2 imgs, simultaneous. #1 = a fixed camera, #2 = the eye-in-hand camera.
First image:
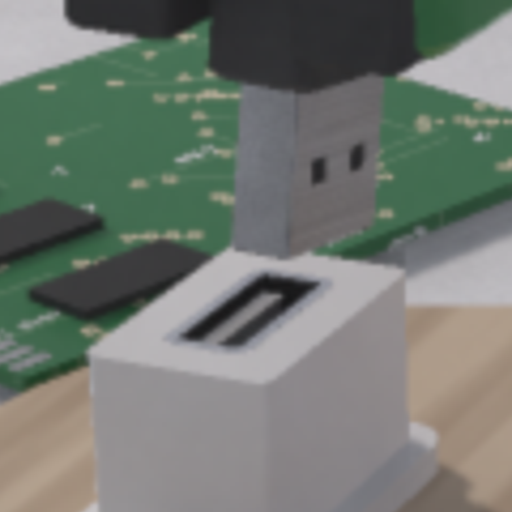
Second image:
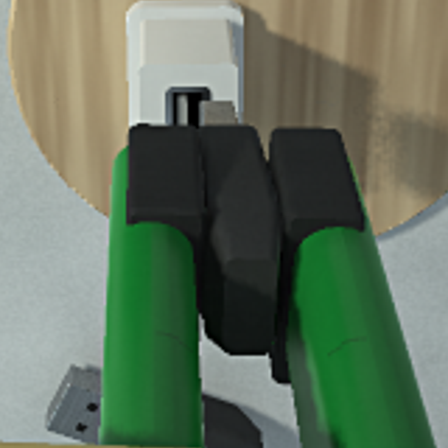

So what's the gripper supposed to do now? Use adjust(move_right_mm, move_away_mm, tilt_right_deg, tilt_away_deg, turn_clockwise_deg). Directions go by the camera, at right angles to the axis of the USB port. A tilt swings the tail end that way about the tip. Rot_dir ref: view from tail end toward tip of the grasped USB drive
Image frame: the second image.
adjust(-3.5, 1.3, -2, 9, -2)
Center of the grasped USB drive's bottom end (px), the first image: (303, 239)
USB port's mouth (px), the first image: (250, 310)
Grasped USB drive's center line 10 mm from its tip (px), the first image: (313, 96)
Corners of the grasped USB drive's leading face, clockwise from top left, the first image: (229, 250), (318, 216), (375, 228), (288, 262)
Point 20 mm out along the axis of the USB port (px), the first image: (237, 35)
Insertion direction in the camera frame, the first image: [-0.03, 0.93, 0.36]
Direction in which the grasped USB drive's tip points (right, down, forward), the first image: [-0.11, 0.97, 0.23]
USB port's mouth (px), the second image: (188, 128)
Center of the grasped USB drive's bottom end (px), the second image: (215, 141)
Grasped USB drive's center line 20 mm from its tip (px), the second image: (231, 217)
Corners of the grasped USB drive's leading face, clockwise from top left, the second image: (200, 100), (233, 100), (230, 181), (197, 181)
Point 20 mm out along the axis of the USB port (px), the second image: (194, 222)
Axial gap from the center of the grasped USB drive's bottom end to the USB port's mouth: 0.005 m
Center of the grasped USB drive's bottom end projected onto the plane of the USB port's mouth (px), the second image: (213, 119)
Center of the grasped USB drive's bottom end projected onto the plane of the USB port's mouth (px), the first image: (306, 309)
